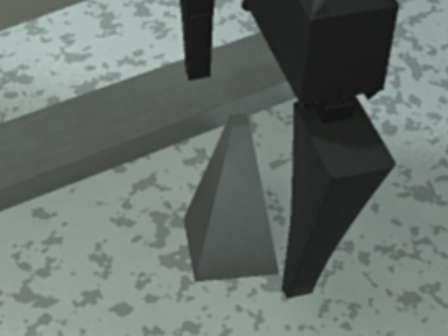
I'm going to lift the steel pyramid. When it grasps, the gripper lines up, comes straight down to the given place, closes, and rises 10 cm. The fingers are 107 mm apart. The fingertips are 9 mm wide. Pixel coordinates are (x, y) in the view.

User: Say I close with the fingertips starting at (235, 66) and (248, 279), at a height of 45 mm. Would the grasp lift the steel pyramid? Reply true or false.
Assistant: true
